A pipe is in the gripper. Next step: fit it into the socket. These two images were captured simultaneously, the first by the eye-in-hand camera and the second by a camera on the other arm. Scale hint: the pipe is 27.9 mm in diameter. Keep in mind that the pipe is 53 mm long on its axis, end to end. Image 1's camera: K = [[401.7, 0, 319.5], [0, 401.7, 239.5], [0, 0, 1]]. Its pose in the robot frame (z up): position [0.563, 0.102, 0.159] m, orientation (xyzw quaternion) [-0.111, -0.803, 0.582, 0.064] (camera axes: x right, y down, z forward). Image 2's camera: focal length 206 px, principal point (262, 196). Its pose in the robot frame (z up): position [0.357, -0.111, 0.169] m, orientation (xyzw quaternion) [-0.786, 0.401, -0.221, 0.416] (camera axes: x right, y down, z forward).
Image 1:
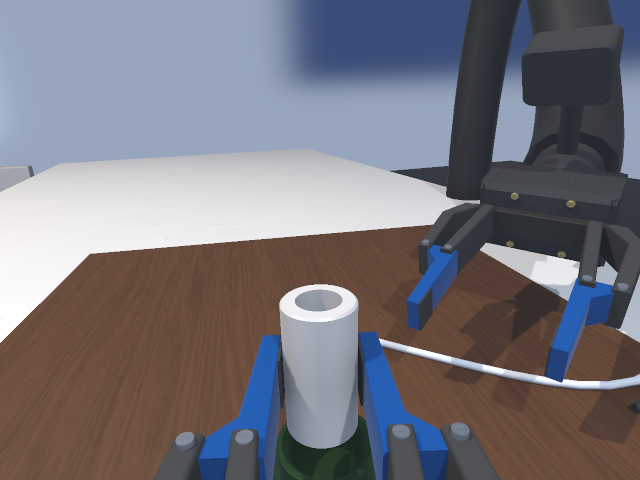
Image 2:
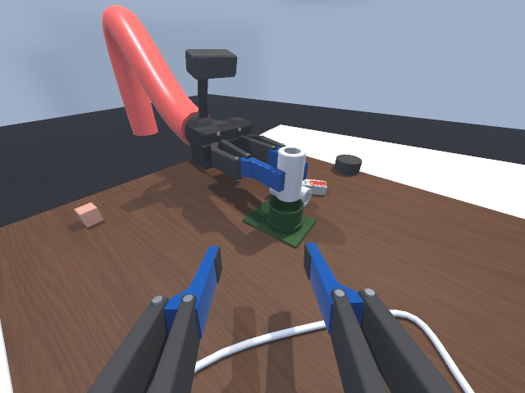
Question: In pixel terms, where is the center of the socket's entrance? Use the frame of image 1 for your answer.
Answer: (326, 440)
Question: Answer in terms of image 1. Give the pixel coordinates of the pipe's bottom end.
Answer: (322, 420)
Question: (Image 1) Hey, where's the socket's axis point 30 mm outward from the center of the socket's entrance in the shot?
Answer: (325, 378)
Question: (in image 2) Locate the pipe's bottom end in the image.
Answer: (287, 194)
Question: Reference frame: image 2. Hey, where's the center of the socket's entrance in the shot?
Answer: (286, 202)
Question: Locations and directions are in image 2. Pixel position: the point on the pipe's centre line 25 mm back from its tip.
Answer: (289, 175)
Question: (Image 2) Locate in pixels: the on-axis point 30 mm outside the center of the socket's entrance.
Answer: (288, 180)
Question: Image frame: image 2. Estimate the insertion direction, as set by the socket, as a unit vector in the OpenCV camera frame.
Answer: [-0.01, 0.83, 0.56]
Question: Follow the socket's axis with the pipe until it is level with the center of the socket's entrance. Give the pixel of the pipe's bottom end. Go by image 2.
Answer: (287, 202)
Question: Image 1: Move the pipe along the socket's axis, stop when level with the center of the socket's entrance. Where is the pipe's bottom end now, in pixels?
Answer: (323, 440)
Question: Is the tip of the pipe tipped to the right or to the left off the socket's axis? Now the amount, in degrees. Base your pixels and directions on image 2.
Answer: 0.0°
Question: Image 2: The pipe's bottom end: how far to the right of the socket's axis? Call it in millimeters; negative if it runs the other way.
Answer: 1.0
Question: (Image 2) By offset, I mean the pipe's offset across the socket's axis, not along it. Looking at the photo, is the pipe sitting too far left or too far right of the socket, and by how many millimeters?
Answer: Too far right, 1.0 mm
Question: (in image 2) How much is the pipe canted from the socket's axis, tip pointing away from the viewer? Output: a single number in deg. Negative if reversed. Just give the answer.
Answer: 0.0
